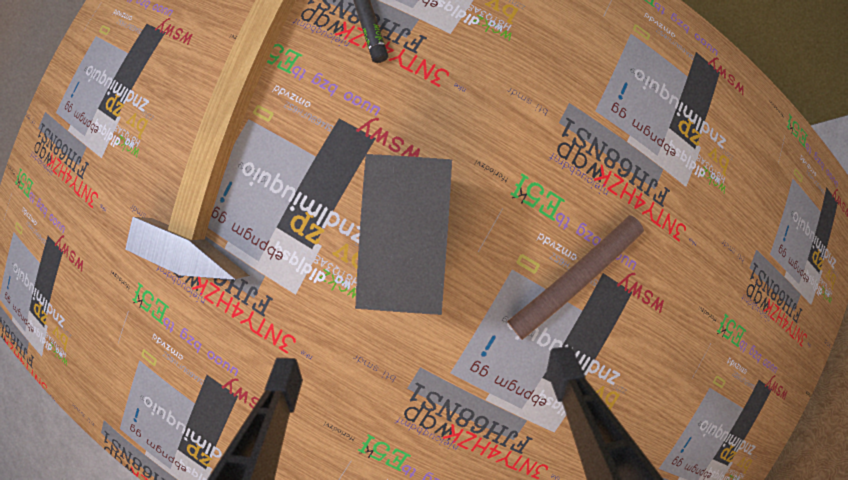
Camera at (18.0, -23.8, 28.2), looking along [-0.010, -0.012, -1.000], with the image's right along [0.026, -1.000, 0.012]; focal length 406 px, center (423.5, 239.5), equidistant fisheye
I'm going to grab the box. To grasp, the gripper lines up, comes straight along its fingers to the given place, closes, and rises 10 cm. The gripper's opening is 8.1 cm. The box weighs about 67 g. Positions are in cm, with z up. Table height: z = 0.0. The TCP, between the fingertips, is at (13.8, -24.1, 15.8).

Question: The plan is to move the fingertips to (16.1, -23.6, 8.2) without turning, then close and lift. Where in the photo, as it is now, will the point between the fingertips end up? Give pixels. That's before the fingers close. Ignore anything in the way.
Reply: (413, 274)

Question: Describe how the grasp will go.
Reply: The fingers miss it, and close on air.
